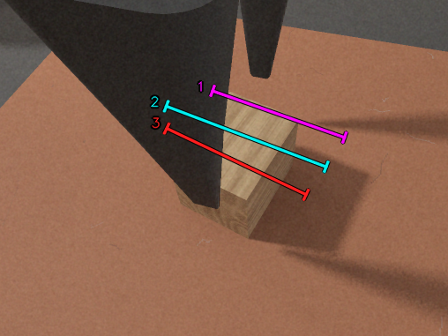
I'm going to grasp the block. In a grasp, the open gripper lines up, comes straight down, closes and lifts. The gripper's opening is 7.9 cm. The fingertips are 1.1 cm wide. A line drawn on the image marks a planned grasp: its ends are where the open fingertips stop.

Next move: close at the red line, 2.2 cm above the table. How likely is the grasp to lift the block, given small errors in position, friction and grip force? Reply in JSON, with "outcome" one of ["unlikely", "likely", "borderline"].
{"outcome": "likely"}
